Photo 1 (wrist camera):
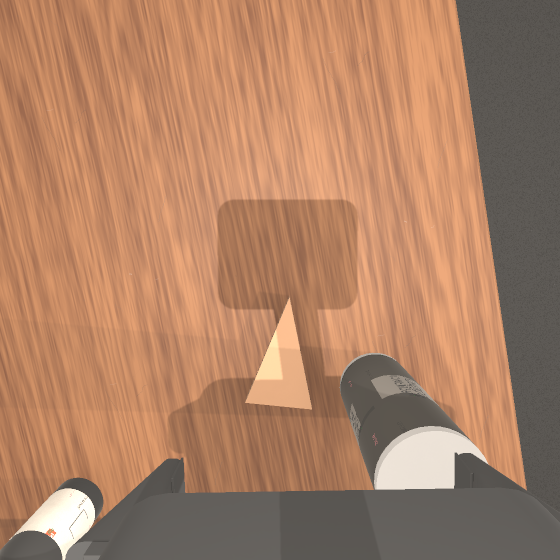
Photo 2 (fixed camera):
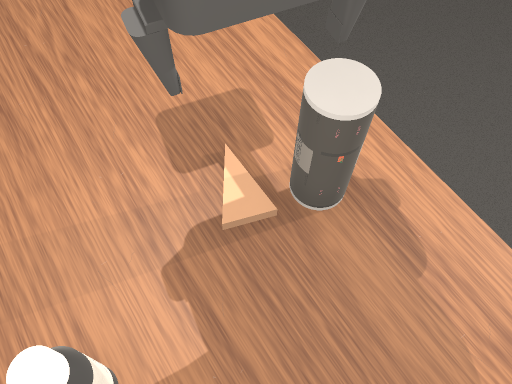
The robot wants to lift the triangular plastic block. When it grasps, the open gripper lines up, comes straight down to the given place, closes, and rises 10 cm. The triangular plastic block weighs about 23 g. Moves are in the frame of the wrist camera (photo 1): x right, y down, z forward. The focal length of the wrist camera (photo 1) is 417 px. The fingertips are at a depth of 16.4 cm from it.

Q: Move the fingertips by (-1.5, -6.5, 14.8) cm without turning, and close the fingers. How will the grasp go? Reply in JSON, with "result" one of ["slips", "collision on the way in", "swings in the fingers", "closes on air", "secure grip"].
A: {"result": "secure grip"}

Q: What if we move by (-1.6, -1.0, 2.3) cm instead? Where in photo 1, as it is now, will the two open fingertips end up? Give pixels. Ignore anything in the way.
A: (160, 431) and (396, 426)

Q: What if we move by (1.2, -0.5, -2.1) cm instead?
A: (204, 493) and (514, 488)

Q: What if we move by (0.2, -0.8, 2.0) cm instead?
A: (199, 437) and (439, 433)
